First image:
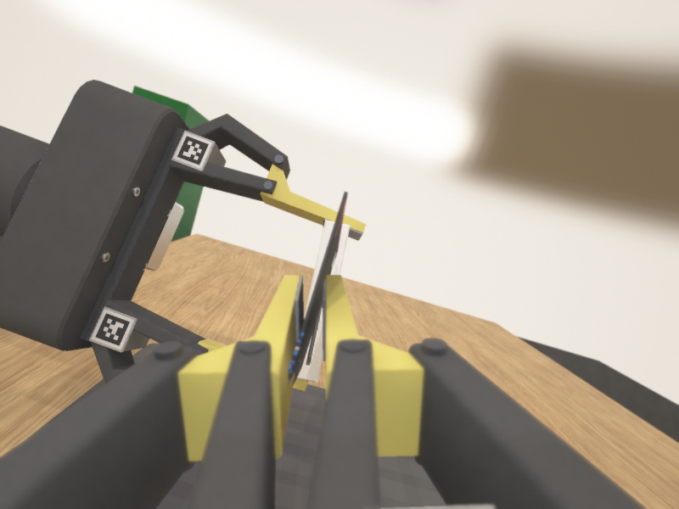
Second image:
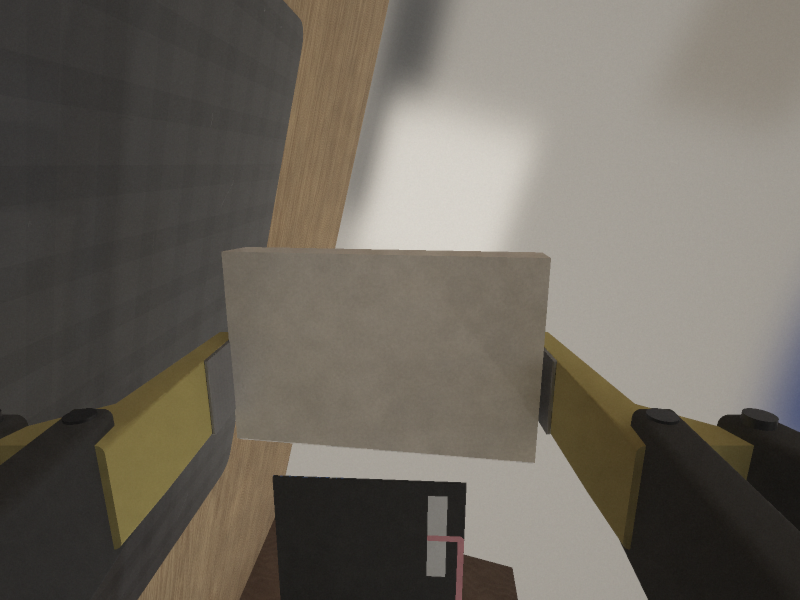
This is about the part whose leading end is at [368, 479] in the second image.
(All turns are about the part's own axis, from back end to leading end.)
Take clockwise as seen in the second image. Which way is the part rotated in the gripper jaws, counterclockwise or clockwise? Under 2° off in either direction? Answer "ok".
counterclockwise
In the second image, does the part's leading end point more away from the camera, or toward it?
toward
